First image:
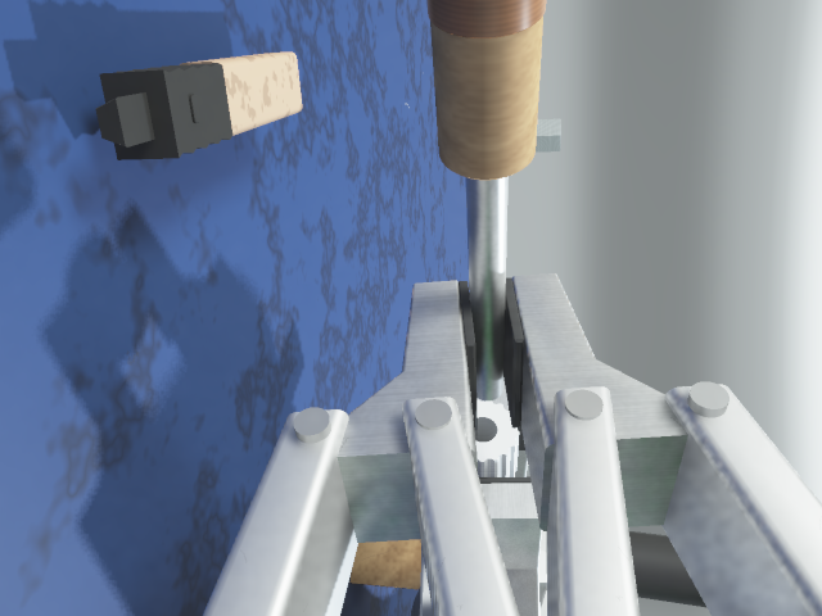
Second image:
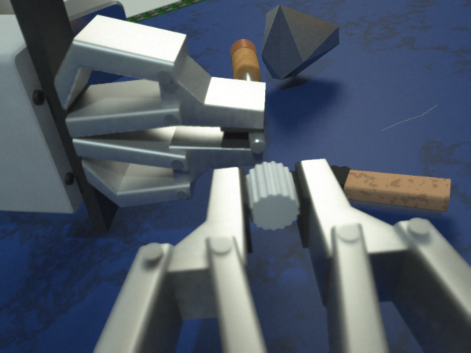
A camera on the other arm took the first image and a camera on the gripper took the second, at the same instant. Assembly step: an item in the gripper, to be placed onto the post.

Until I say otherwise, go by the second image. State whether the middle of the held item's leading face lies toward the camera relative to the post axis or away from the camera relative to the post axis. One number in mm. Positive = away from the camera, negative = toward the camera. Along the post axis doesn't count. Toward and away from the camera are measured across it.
1.1

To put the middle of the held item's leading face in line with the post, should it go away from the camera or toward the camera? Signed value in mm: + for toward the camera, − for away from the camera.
1.1

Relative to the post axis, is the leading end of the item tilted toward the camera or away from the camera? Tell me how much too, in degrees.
0 deg

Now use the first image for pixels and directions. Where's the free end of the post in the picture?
(487, 389)

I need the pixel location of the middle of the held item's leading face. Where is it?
(482, 429)

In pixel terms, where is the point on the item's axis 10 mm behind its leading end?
(483, 455)

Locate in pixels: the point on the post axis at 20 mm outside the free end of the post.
(487, 447)

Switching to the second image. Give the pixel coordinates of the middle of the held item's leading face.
(268, 179)

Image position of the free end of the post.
(258, 147)

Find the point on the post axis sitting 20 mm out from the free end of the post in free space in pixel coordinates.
(264, 187)

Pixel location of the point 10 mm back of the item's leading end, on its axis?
(272, 202)

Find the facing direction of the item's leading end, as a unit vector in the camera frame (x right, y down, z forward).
[-0.05, -0.64, 0.77]

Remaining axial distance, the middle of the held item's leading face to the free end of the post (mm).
15.8 mm

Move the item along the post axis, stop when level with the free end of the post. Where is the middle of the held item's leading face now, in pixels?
(263, 149)

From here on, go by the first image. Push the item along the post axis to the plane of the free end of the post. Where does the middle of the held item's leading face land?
(482, 382)
